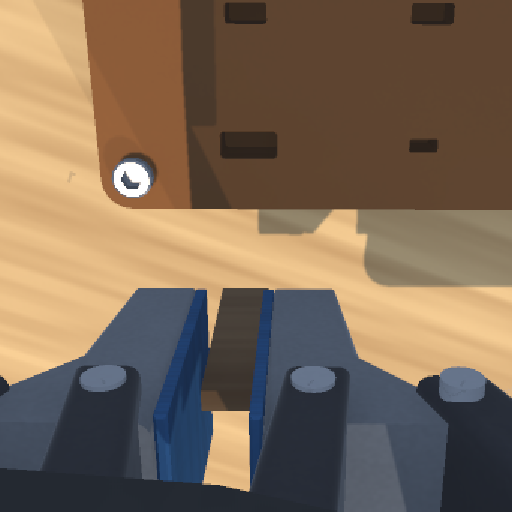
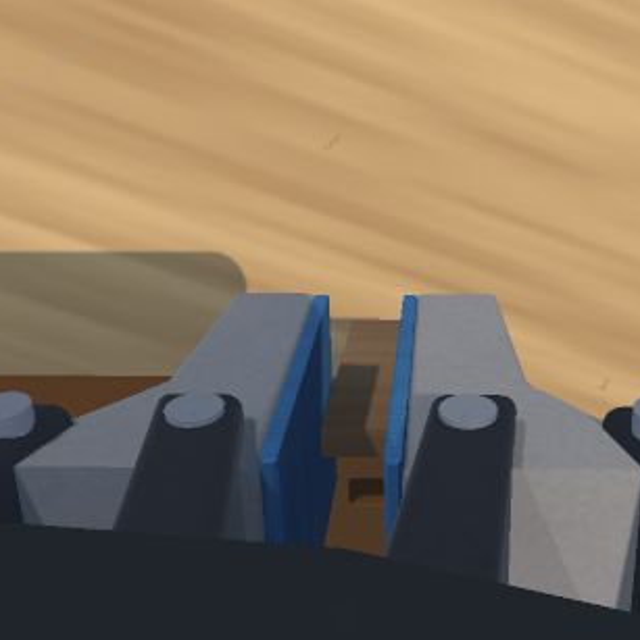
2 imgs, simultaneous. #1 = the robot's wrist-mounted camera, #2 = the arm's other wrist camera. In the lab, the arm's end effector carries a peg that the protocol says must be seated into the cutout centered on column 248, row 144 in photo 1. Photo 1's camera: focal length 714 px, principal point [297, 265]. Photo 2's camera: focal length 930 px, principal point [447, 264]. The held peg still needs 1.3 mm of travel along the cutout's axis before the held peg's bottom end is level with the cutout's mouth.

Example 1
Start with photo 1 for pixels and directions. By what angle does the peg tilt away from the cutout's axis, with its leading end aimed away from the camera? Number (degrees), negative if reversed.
-2

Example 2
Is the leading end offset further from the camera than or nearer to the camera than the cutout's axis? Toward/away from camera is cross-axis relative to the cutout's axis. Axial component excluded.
further

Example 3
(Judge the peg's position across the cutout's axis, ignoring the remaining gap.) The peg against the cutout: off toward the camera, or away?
away
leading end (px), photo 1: [246, 296]
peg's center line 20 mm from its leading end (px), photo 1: [237, 357]
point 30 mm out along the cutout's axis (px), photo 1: [232, 199]
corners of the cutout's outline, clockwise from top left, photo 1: [219, 131], [276, 131], [277, 158], [220, 158]
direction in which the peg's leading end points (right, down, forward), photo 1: [0.00, -0.41, 0.91]
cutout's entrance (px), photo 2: [380, 492]
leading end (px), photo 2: [382, 331]
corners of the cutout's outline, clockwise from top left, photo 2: [348, 478], [412, 479], [412, 504], [349, 504]
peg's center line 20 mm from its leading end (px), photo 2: [369, 396]
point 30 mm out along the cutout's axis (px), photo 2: [361, 639]
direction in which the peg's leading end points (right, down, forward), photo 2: [0.01, -0.30, 0.95]
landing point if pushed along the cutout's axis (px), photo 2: [383, 327]
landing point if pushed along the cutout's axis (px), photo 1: [246, 293]

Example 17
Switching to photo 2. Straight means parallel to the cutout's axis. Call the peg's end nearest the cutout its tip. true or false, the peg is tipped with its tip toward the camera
false

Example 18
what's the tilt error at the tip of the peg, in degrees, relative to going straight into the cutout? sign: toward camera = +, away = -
-2°
